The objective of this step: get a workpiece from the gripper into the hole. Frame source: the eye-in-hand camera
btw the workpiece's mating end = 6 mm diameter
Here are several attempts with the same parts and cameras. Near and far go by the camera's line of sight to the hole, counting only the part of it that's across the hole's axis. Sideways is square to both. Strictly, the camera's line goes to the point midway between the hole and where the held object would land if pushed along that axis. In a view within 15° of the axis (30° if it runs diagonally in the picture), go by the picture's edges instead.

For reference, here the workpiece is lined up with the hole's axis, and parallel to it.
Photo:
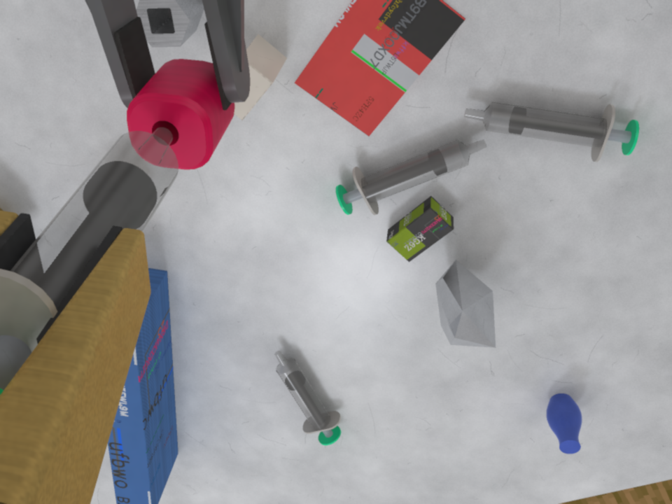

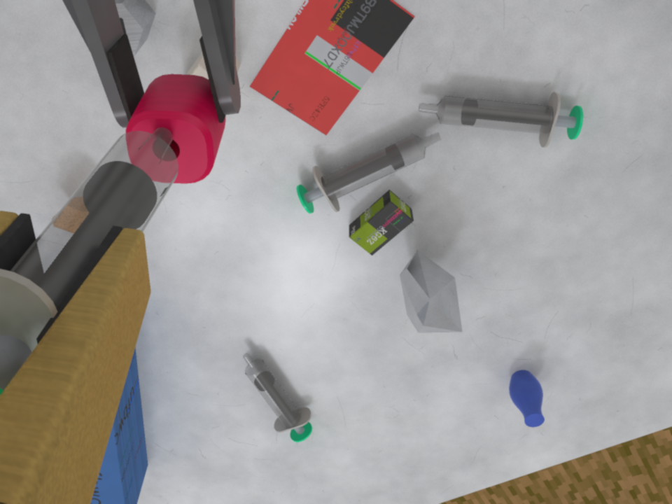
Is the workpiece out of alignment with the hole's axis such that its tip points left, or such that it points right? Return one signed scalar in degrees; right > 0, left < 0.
6

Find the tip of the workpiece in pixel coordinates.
(163, 135)

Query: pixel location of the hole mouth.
(166, 149)

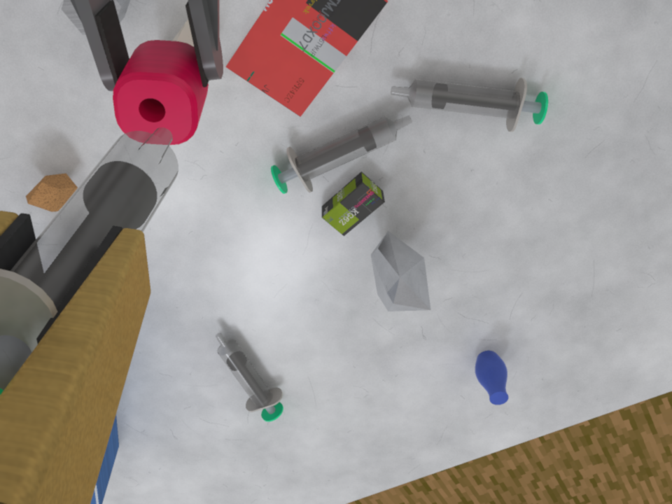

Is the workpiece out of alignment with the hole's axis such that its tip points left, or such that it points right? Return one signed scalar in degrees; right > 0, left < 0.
8

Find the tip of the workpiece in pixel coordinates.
(163, 135)

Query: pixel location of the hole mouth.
(152, 110)

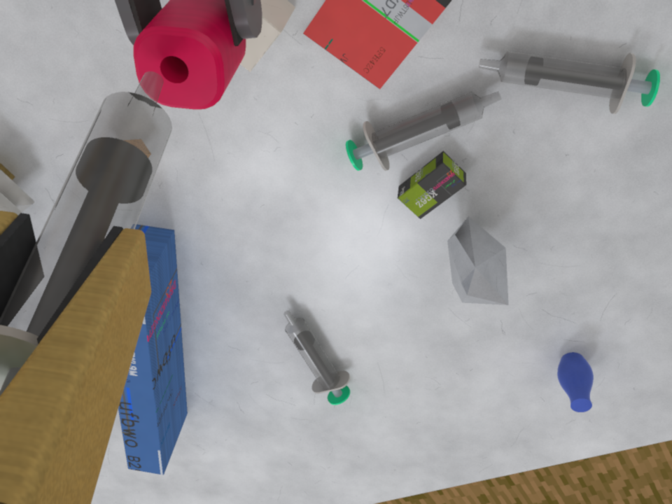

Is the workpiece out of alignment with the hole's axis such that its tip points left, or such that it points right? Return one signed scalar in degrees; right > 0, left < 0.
-9

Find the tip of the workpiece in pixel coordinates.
(153, 79)

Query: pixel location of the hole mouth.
(174, 69)

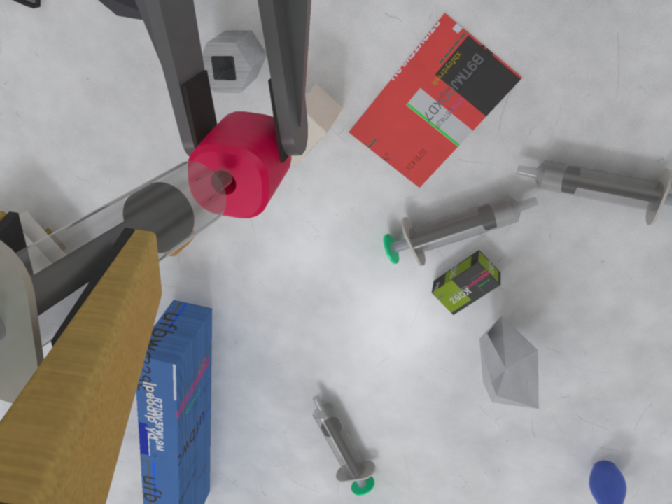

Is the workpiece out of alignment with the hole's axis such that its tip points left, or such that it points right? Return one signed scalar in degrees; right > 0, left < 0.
12

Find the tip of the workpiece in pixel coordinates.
(224, 176)

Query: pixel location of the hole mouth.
(223, 182)

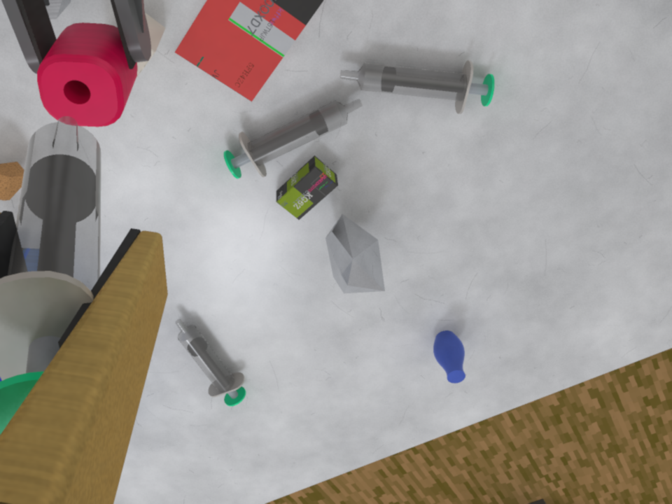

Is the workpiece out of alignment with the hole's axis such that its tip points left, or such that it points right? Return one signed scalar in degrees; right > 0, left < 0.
-10

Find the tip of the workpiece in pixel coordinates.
(67, 124)

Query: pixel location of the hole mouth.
(77, 92)

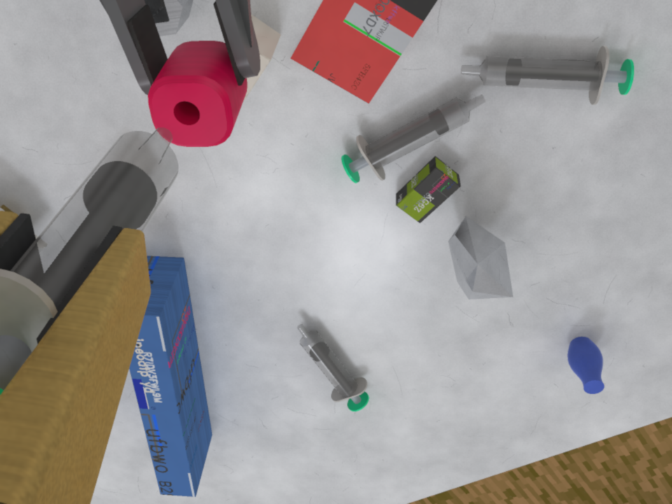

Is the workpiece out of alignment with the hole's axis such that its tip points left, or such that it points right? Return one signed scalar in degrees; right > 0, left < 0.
4

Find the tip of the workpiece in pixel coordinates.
(163, 135)

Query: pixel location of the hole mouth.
(186, 113)

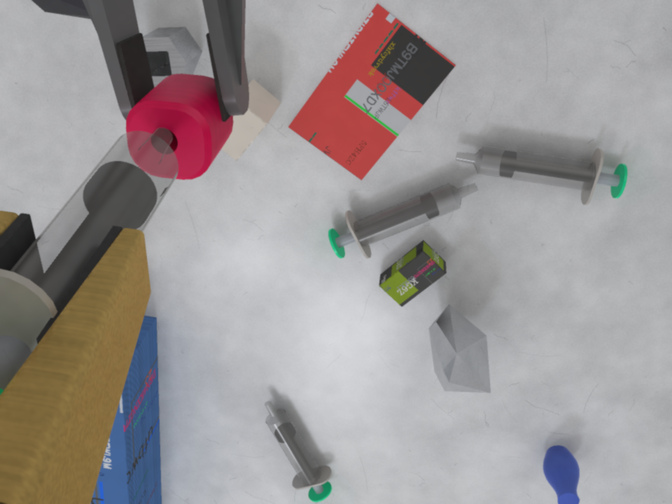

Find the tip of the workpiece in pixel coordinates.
(163, 135)

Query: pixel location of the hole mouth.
(164, 141)
